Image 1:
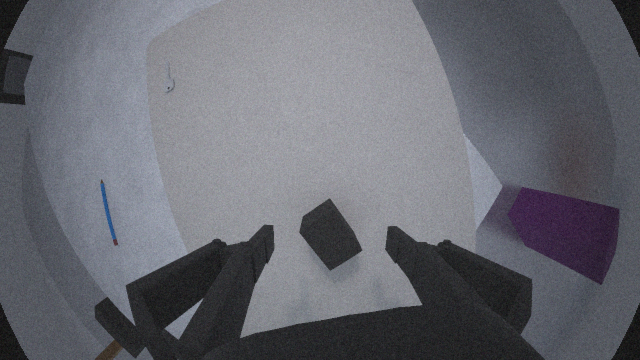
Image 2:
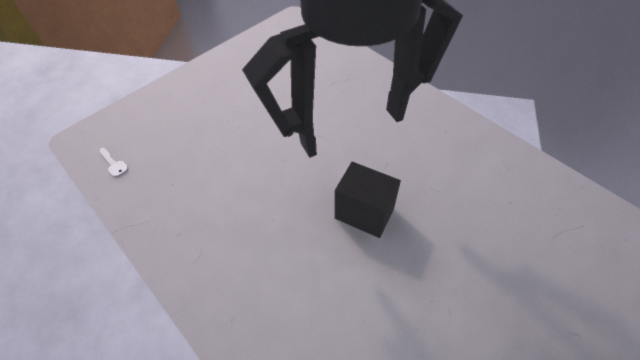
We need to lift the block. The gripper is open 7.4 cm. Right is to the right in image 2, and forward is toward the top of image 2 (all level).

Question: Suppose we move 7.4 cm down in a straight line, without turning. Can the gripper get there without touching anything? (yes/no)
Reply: yes
